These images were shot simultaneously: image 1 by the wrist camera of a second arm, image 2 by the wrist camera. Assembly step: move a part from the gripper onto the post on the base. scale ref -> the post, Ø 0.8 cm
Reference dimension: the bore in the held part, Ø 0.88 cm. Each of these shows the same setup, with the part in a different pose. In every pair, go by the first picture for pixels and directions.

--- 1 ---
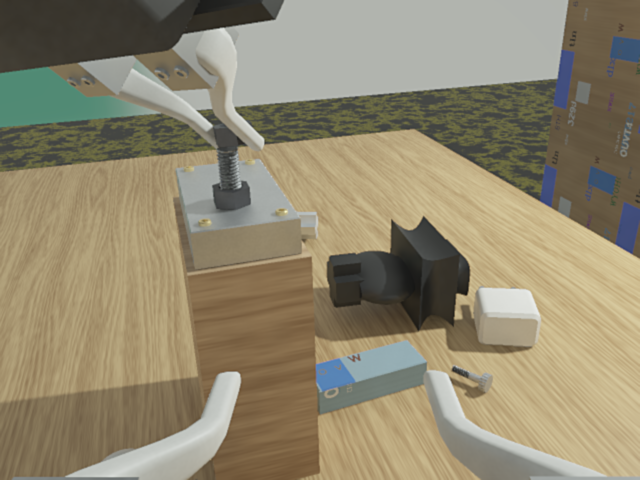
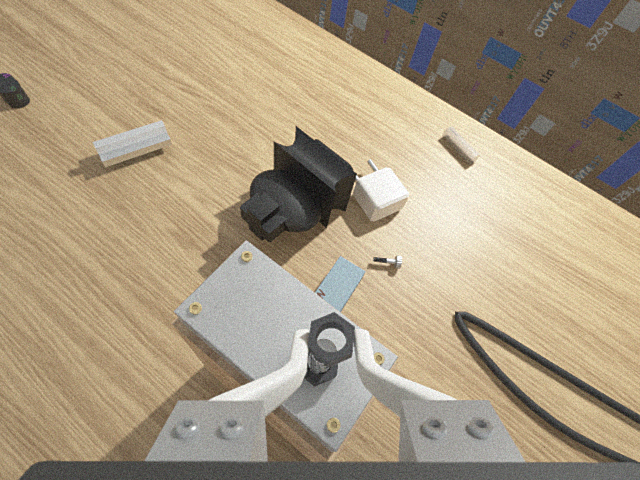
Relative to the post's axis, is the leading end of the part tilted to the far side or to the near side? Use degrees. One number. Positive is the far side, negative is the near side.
-6
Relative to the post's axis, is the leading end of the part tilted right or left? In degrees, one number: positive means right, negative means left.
5
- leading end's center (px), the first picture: (235, 143)
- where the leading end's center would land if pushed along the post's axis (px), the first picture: (235, 147)
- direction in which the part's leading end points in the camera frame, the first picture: [0.13, 0.93, 0.34]

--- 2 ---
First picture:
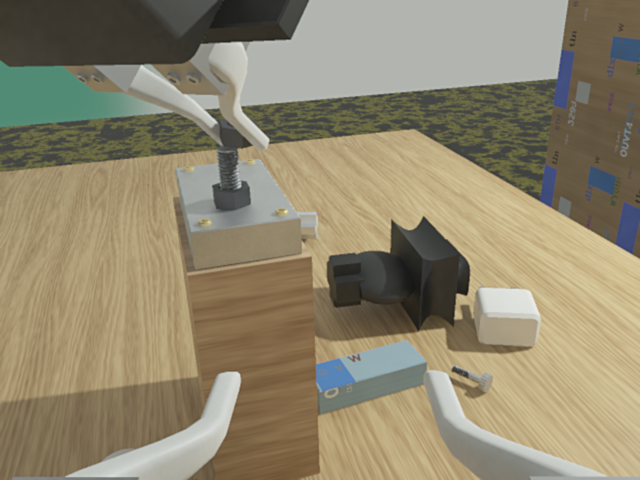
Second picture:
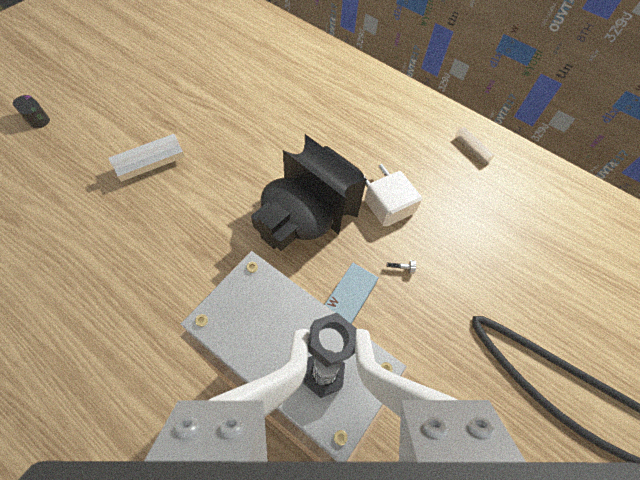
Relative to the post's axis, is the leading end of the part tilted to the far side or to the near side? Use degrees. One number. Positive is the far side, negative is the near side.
6
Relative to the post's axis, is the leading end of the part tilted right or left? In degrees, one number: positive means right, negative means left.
-6
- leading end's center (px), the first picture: (238, 141)
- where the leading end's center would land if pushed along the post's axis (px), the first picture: (238, 144)
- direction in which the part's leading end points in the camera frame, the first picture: [-0.08, 0.86, 0.50]

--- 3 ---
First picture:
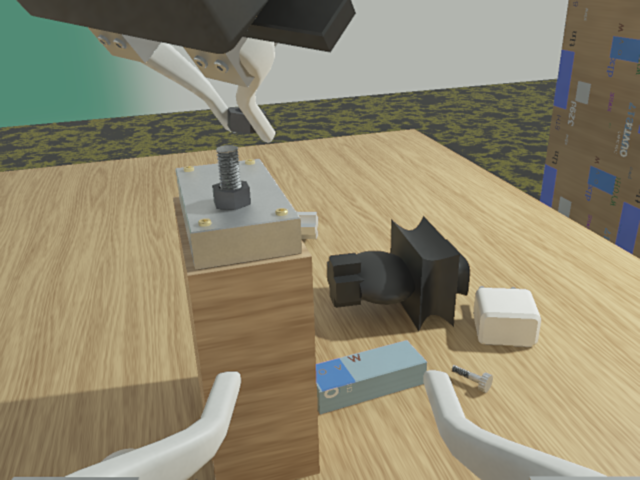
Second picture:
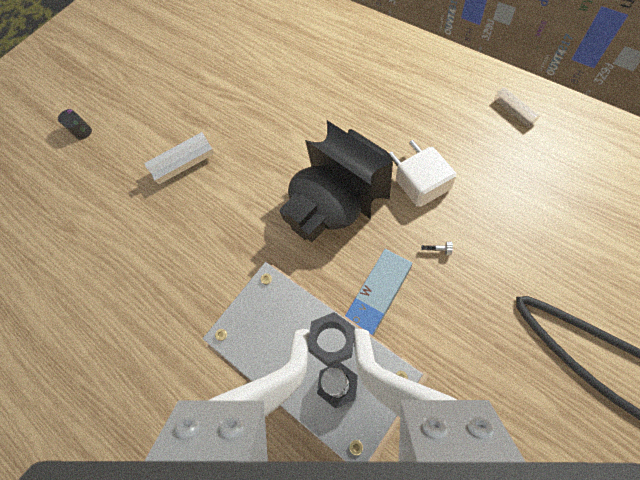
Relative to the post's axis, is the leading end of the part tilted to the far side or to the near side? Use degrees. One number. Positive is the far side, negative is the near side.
0
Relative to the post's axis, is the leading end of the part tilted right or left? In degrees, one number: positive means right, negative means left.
-7
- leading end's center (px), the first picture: (246, 129)
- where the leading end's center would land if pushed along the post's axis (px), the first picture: (247, 141)
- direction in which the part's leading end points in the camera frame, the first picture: [-0.09, 0.91, 0.40]
